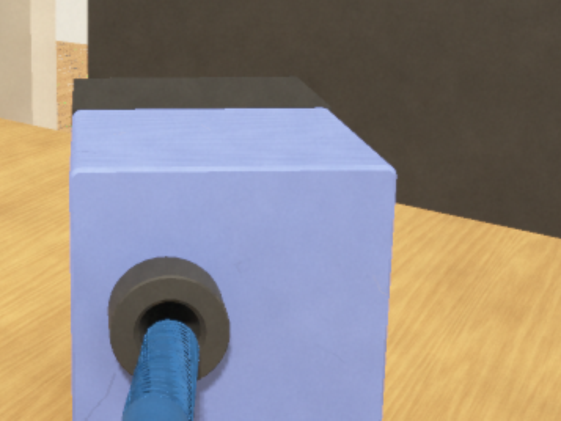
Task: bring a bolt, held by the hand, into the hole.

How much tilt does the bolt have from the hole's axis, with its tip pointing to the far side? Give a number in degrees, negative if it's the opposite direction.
11
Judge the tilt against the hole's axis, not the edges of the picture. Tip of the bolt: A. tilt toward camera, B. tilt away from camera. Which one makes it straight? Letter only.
A
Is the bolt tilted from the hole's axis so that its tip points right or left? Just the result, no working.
Right
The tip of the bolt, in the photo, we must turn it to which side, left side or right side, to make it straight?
left
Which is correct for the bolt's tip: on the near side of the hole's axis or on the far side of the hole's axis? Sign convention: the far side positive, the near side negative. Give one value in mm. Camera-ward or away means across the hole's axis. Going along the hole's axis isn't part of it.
1.5
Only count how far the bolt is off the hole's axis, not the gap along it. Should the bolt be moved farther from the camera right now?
No
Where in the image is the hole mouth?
(169, 333)
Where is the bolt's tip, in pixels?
(170, 347)
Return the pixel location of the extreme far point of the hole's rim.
(175, 361)
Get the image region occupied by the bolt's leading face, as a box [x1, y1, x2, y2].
[143, 319, 198, 374]
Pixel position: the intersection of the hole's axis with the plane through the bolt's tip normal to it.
(171, 340)
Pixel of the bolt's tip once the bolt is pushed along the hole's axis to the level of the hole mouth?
(169, 340)
